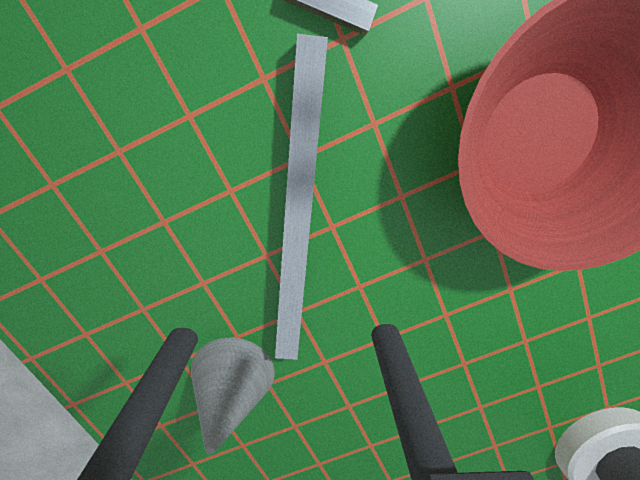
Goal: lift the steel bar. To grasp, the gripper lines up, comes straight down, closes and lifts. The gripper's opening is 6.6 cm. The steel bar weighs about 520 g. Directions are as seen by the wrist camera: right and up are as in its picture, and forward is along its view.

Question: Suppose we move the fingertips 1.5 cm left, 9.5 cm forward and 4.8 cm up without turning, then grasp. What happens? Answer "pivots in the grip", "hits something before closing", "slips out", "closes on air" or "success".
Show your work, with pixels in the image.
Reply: Open fingertips: (226, 222) and (327, 221)
Their height above the table: 1.1 cm
Way in: clear.
The fingers overlap it by 0.9 cm from their tips.
Width at the pads: 1.5 cm
Once gripped, the pads press on it about 5° from head-on.
Weight: about 520 g
Center of mass: (297, 218), 0.2 cm horizontally from the middle of where it's gripped
The pads can hold that.
Answer: success

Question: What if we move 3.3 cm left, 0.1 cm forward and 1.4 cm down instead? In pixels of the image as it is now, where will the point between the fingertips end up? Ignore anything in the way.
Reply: (201, 370)

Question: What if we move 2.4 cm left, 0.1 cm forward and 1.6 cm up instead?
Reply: (224, 292)
